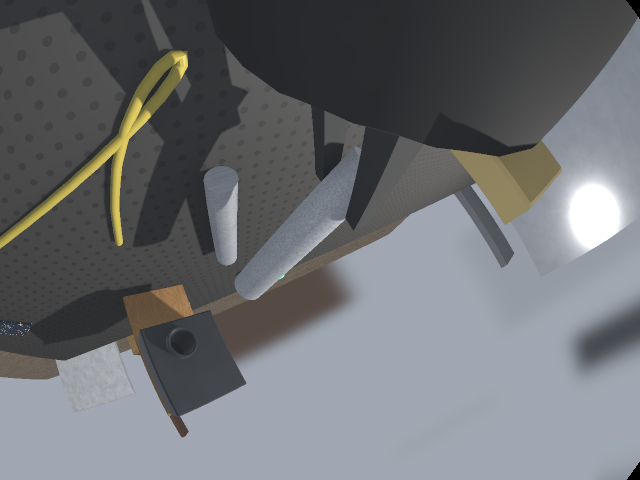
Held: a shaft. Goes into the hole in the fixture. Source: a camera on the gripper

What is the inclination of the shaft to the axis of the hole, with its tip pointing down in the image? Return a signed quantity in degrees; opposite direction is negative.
2
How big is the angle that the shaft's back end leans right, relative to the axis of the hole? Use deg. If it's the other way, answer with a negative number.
1
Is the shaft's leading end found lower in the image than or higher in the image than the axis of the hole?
Higher
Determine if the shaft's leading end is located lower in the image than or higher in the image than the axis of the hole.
Higher
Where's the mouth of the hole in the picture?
x=182, y=341
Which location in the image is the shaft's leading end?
x=248, y=286
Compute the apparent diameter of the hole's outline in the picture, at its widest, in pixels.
26 px
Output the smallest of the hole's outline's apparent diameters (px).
23 px
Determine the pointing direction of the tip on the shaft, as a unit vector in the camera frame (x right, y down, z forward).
[-0.62, 0.58, 0.53]
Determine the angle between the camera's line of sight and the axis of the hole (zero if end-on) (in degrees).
17°
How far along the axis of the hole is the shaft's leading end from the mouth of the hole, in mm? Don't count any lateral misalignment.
Unclear from this far: roughly 48 to 68 mm. A closer look would settle it.
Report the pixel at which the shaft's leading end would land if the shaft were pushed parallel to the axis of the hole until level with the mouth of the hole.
x=217, y=316
